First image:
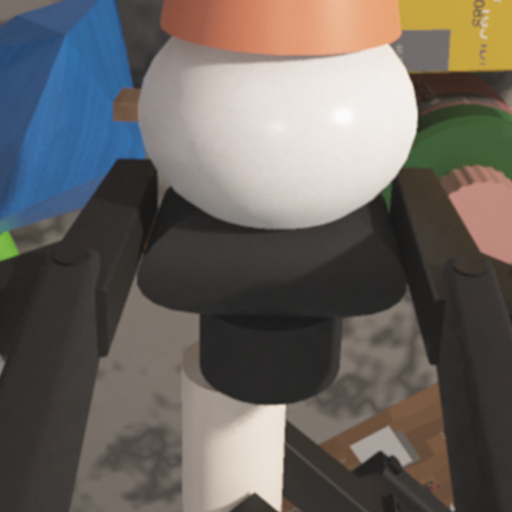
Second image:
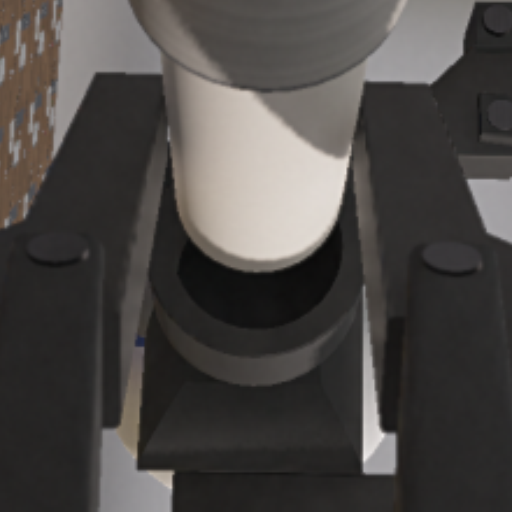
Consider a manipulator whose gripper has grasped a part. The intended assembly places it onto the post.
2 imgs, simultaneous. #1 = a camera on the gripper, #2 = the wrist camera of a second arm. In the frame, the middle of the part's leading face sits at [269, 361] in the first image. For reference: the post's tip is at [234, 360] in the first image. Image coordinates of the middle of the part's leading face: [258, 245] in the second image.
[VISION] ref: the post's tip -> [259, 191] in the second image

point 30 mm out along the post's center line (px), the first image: [237, 215]
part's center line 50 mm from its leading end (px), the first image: [278, 108]
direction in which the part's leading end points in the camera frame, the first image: [-0.04, 0.94, 0.33]
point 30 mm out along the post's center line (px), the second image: [256, 263]
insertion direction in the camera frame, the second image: [0.09, -0.44, -0.90]
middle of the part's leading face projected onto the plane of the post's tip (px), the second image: [258, 245]
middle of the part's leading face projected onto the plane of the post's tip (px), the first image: [269, 361]

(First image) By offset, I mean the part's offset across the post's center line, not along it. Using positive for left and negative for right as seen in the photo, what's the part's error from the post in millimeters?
-7 mm

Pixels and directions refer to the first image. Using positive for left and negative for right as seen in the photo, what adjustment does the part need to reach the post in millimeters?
+7 mm
